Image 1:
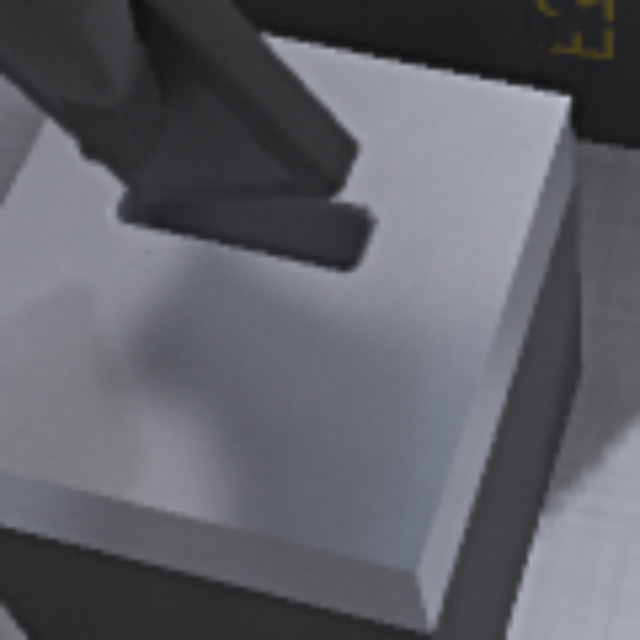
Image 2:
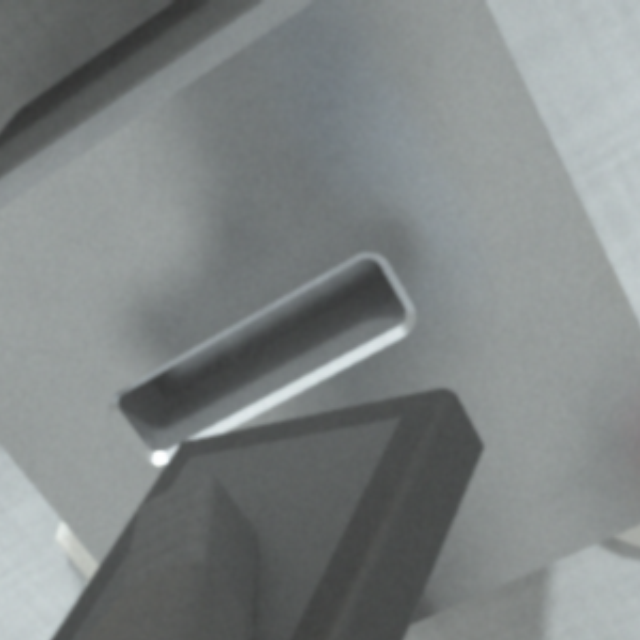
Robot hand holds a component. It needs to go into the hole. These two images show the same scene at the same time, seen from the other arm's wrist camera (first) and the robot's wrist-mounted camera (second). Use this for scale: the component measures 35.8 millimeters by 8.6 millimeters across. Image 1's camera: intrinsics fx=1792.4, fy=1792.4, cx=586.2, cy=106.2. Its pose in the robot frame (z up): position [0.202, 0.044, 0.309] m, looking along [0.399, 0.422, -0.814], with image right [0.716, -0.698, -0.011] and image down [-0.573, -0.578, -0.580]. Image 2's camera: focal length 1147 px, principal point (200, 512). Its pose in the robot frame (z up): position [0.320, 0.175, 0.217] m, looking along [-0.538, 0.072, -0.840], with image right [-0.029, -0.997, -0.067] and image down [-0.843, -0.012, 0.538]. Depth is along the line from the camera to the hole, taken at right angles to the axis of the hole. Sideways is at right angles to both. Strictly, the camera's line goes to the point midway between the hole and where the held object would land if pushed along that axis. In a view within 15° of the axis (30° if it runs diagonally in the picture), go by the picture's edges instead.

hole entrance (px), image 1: (241, 215)
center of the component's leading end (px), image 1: (253, 178)
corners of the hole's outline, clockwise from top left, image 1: (135, 162), (373, 214), (352, 270), (109, 216)
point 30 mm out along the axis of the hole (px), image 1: (202, 92)
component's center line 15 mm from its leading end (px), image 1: (185, 112)
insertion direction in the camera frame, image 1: [0.01, 0.58, 0.81]
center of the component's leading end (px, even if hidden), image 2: (324, 438)
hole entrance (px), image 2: (257, 364)
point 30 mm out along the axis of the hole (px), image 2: (249, 494)
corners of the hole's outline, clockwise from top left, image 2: (111, 403), (373, 255), (412, 322), (154, 461)
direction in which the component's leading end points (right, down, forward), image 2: [0.42, -0.69, 0.59]
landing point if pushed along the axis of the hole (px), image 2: (320, 365)
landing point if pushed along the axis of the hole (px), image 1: (273, 248)
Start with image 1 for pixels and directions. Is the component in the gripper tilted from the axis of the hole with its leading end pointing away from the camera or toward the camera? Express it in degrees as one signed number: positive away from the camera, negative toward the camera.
-15
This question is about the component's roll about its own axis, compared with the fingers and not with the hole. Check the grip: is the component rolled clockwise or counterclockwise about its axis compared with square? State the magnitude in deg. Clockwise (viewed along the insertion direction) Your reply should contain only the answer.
clockwise, 3°
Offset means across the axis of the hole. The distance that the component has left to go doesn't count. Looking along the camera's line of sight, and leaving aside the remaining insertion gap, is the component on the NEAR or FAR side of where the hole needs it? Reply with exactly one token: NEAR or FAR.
NEAR
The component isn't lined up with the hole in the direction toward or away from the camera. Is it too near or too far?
Too near
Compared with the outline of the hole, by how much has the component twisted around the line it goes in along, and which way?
Clockwise, 2°.
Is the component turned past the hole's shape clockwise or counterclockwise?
clockwise
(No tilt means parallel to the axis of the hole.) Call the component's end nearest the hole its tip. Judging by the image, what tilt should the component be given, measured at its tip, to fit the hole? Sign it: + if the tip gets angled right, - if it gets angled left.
-22°
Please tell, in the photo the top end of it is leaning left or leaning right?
left
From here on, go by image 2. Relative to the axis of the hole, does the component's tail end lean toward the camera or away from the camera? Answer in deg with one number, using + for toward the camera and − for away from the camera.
-15
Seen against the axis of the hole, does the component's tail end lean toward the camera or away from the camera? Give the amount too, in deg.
away, 15°
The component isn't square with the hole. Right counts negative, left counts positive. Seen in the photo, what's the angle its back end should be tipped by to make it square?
-22°
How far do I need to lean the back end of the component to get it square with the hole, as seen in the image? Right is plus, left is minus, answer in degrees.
22°
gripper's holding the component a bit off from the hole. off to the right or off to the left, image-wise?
to the right
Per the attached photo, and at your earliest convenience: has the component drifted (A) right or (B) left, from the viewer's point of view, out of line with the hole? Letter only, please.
A
